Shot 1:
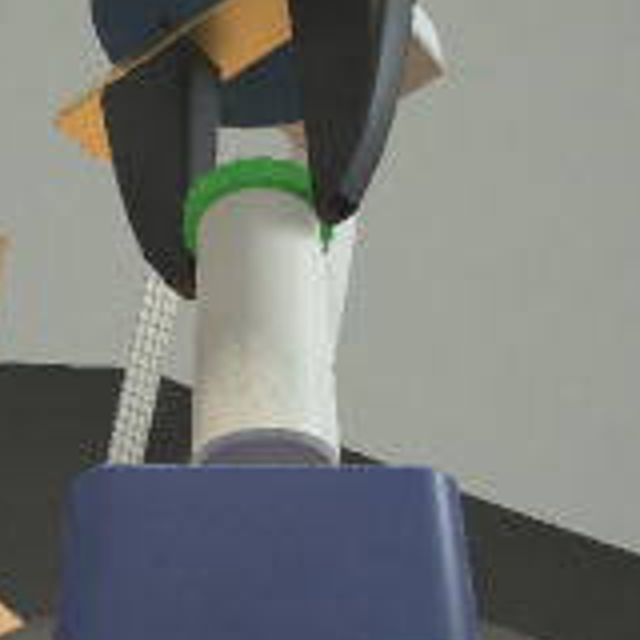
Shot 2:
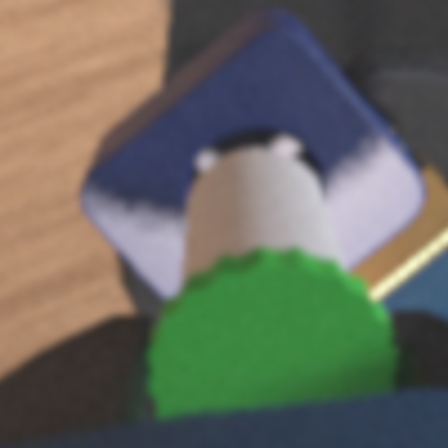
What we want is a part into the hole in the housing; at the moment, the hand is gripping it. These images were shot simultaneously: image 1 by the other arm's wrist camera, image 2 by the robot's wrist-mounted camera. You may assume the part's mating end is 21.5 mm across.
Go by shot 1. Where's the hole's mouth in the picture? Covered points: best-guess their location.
(263, 541)

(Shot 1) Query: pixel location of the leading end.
(265, 472)

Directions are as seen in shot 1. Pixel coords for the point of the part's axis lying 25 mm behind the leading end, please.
(262, 335)

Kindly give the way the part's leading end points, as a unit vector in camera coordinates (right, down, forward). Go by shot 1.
[0.00, 0.73, -0.69]

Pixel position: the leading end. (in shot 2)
(255, 212)

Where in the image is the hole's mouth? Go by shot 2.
(254, 194)

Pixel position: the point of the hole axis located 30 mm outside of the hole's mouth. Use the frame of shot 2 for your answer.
(261, 263)

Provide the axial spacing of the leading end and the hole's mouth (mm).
11

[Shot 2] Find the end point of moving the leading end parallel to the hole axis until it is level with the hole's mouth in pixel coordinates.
(253, 189)

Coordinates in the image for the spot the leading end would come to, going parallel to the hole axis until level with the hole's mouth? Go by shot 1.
(267, 543)

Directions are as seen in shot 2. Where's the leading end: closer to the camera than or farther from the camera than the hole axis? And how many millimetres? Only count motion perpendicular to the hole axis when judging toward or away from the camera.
1 mm closer

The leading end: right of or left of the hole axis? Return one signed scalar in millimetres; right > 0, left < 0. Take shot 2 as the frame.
0
